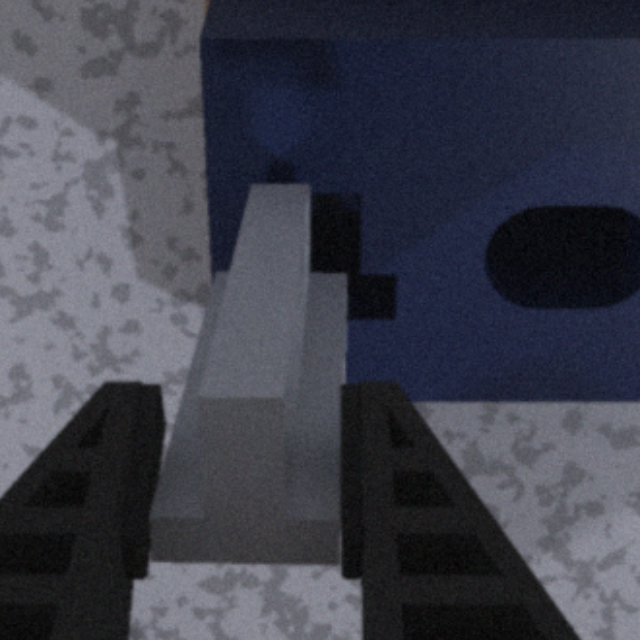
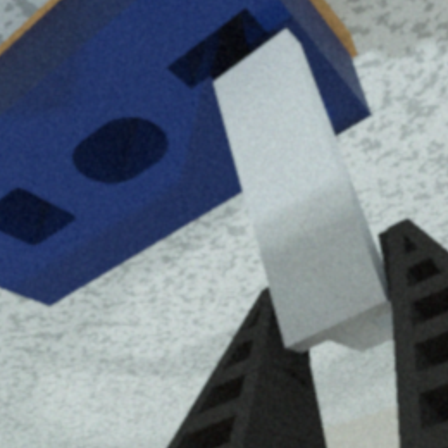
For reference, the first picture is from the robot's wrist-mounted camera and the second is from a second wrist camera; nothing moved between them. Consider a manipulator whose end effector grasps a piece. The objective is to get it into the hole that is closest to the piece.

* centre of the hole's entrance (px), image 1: (324, 258)
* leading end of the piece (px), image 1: (281, 246)
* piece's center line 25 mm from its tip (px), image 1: (266, 338)
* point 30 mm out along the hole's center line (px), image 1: (323, 399)
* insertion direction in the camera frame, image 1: [0.00, -0.46, 0.89]
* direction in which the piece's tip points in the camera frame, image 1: [0.02, -0.35, 0.93]
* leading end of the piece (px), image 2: (273, 80)
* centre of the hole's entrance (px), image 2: (236, 70)
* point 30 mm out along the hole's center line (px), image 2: (259, 193)
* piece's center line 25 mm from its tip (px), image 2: (310, 188)
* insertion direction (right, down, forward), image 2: [-0.16, -0.84, 0.52]
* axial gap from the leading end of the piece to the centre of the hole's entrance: 3.7 mm
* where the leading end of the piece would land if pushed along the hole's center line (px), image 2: (270, 66)
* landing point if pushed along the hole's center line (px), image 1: (282, 232)
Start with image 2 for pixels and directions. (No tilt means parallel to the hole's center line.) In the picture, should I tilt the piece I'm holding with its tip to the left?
No
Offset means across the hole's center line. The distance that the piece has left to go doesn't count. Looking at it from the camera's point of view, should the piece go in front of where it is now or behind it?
front
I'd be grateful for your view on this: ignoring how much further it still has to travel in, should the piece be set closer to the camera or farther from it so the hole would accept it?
closer
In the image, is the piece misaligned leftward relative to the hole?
No
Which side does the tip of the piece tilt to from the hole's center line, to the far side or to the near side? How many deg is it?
near side, 5.2°
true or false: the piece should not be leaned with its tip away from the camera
false
